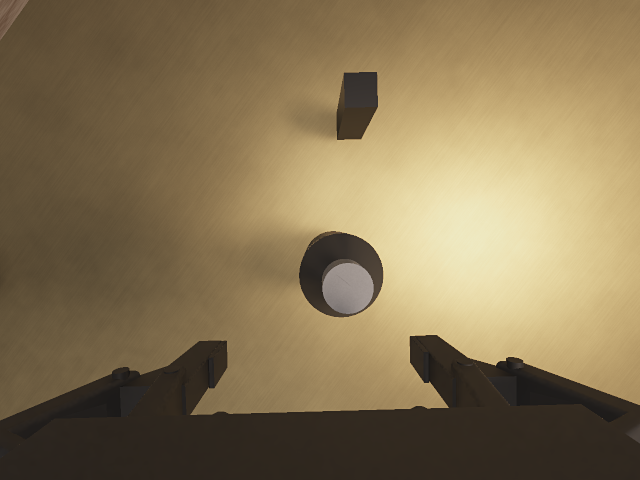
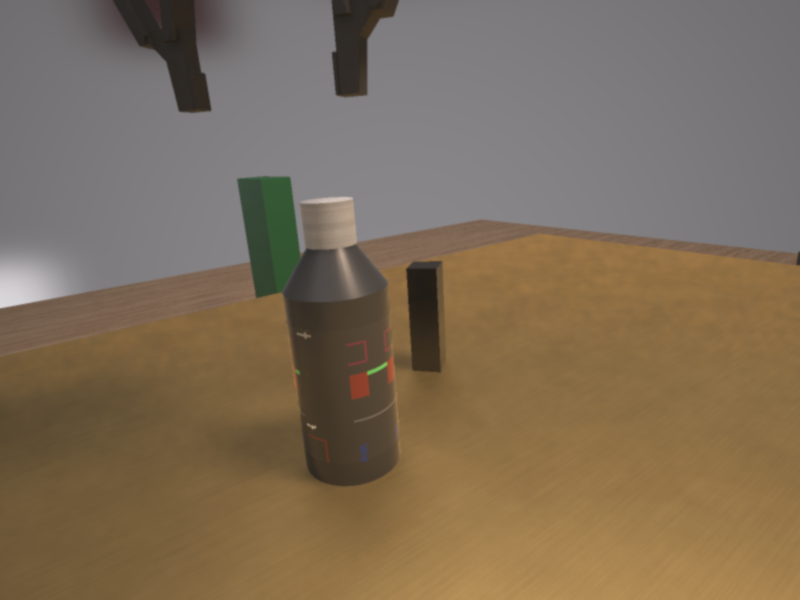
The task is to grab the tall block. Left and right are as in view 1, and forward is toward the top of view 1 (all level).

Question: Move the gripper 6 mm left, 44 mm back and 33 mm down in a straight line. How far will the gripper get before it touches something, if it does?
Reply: All the way
